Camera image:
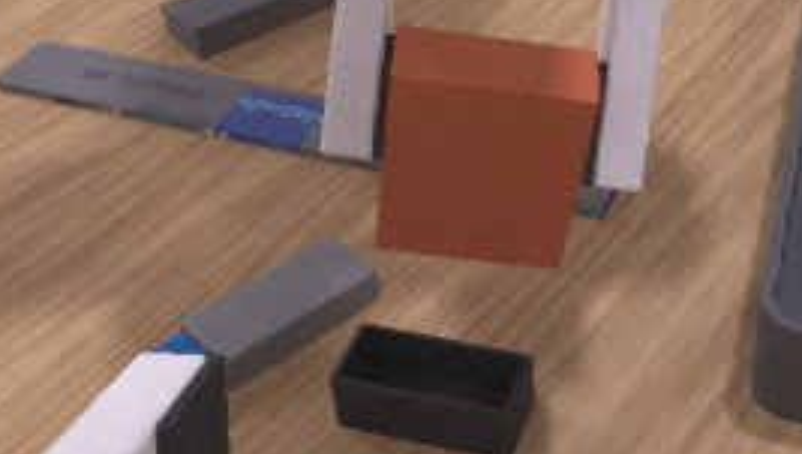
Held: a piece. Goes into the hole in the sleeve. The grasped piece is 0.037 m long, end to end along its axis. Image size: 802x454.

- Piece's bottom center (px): (469, 233)
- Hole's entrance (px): (431, 366)
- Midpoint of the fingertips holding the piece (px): (480, 169)
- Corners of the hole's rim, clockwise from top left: (365, 326), (524, 357), (503, 409), (337, 376)
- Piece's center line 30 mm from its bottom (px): (491, 99)
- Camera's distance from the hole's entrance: 24.1 cm
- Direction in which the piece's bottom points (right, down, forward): [-0.16, 0.70, 0.69]
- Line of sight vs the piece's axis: 45 deg
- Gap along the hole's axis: 0.0300 m
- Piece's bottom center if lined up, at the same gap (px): (418, 243)
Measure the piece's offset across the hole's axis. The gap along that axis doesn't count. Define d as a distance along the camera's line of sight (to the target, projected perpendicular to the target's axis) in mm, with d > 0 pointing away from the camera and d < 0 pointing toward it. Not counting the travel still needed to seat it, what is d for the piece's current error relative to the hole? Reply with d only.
1.6
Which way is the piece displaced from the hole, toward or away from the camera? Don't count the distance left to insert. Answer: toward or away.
away
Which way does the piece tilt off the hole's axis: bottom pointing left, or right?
Left
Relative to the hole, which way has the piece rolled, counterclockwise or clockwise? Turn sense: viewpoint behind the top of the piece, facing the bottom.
Counterclockwise
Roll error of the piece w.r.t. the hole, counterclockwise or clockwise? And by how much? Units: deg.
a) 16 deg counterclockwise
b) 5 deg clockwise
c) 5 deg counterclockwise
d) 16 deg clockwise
a
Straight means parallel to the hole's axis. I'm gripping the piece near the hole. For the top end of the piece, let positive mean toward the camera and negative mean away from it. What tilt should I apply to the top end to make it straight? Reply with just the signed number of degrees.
-7
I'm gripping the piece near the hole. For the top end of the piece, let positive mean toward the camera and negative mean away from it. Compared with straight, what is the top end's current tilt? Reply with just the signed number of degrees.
7
